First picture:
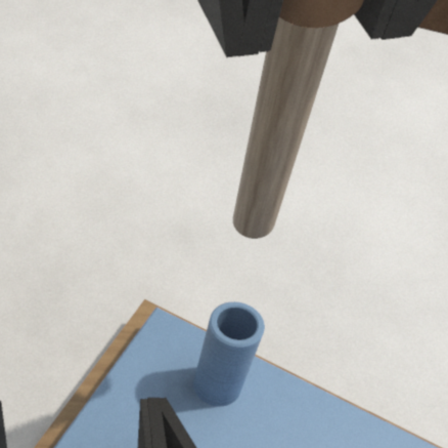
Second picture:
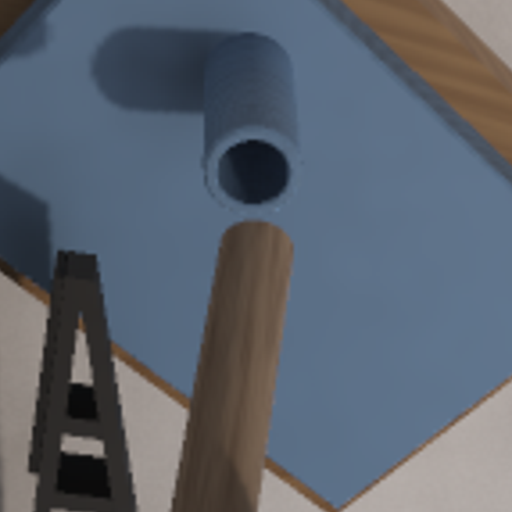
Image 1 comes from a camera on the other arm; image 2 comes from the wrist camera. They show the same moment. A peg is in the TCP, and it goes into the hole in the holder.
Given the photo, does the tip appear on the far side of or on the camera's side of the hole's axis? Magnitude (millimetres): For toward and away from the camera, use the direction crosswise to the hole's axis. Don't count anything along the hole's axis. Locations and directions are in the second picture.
Camera's side, 4.8 mm
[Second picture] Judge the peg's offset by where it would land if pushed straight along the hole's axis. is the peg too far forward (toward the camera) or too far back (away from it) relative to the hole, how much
too far forward, 4.8 mm
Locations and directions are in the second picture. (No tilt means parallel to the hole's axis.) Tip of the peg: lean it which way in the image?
Left
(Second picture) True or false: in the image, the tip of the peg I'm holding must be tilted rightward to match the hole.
False
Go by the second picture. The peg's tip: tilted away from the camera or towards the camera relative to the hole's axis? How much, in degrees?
Towards, 10.7°
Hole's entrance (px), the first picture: (237, 322)
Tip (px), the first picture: (253, 220)
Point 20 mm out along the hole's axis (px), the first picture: (258, 255)
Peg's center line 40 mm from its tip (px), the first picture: (302, 31)
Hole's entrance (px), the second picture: (252, 173)
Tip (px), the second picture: (256, 248)
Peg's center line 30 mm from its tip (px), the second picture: (218, 484)
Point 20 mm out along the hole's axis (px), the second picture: (256, 269)
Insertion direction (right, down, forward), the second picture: [-0.03, -0.63, 0.77]
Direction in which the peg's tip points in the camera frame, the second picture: [0.10, -0.77, 0.64]
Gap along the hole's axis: 23.8 mm
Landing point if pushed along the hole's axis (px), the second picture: (252, 134)
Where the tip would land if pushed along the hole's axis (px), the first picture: (229, 303)
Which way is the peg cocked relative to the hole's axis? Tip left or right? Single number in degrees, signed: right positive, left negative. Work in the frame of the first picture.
+0.7
